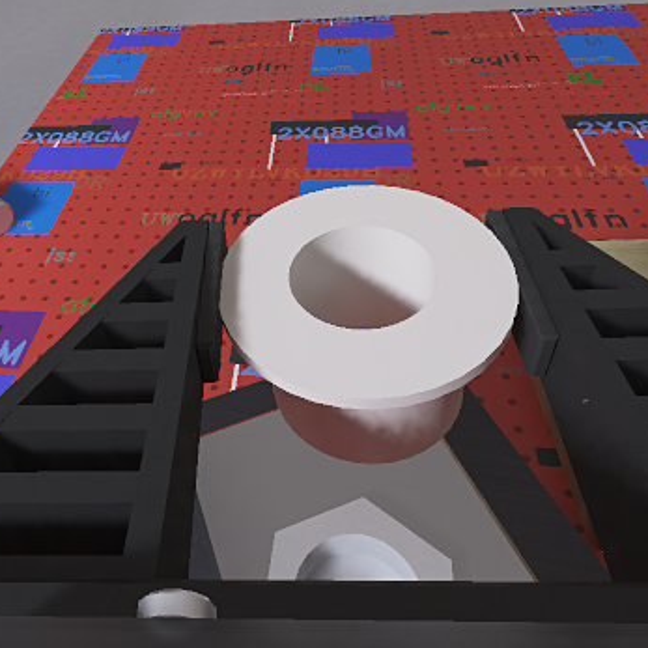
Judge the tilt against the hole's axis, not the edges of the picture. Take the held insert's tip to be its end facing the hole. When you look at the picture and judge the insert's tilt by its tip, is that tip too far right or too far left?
The tip is too far right.
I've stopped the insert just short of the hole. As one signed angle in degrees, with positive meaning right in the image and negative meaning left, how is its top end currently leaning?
-2.4°
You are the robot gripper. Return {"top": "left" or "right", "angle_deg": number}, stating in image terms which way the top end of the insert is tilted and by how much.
{"top": "left", "angle_deg": 2.4}
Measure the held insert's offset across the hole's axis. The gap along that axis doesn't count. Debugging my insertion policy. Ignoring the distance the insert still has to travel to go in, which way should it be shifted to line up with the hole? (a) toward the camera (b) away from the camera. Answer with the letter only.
a
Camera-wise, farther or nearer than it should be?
Farther
